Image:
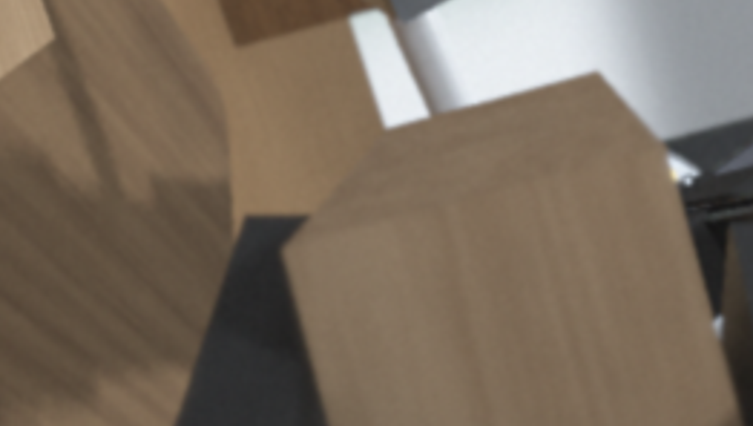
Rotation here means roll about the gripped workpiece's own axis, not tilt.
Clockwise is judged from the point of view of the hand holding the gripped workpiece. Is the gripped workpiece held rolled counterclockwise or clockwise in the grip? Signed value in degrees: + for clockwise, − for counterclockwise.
-16
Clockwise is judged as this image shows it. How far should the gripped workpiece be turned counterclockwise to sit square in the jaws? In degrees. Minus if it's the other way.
-16
